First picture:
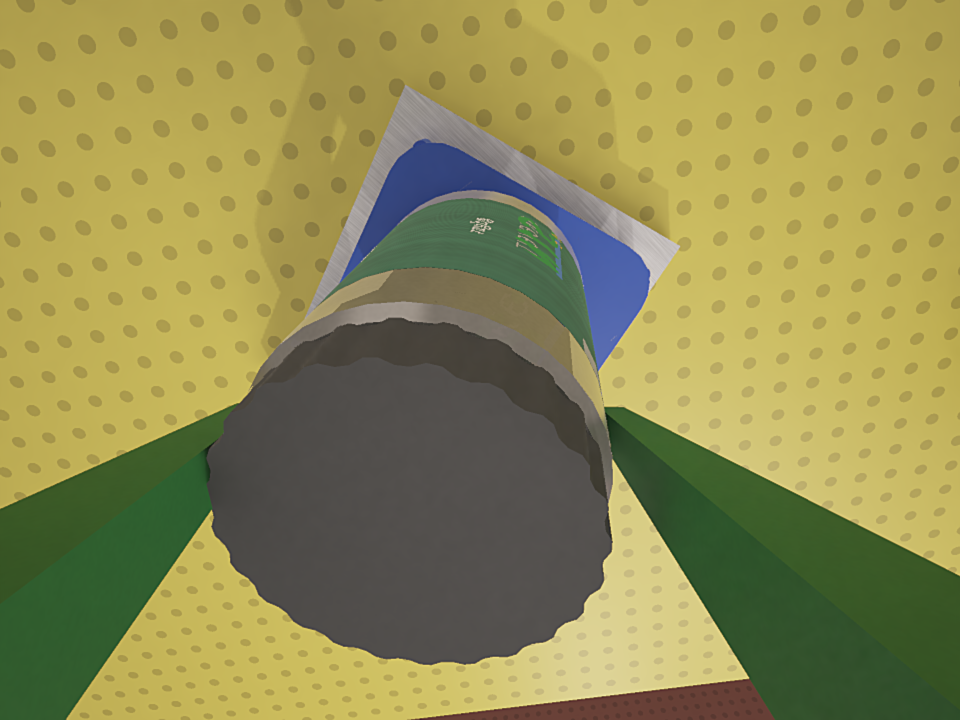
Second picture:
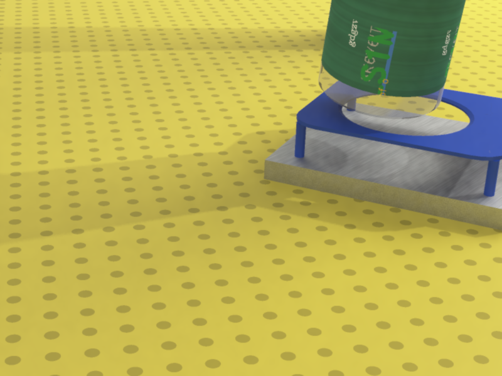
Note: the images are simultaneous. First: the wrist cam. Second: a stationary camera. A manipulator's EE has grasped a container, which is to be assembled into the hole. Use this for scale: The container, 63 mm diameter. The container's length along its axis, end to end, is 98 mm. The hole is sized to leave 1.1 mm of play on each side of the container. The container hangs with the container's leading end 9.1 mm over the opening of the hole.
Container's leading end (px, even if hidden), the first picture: (478, 294)
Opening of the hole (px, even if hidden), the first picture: (467, 327)
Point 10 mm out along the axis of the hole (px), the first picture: (467, 338)
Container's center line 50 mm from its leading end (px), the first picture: (453, 375)
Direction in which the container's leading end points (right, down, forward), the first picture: [0.11, -0.47, 0.88]
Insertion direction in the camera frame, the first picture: [-0.02, -0.41, 0.91]
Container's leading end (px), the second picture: (378, 91)
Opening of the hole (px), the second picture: (405, 111)
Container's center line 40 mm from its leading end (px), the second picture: (393, 18)
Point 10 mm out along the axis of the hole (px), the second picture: (407, 92)
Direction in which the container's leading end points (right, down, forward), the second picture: [-0.12, 0.85, 0.52]
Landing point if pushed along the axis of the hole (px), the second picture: (376, 108)
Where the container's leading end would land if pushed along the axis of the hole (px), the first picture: (478, 286)
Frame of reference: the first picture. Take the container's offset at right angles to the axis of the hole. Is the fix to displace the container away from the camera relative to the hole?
Yes
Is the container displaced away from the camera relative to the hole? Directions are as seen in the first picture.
No
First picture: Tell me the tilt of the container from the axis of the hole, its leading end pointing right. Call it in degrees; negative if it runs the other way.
7.6
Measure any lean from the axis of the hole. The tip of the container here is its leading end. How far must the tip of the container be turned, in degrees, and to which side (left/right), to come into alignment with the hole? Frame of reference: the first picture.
7.6 degrees, left
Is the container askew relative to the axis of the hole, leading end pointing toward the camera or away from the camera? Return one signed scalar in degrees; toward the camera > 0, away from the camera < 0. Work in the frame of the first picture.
4.0
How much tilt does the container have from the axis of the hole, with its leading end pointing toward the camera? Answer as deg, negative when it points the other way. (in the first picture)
4.0
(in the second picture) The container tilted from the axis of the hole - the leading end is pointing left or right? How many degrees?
Left, 5.7°
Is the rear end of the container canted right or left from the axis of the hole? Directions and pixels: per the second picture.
Right
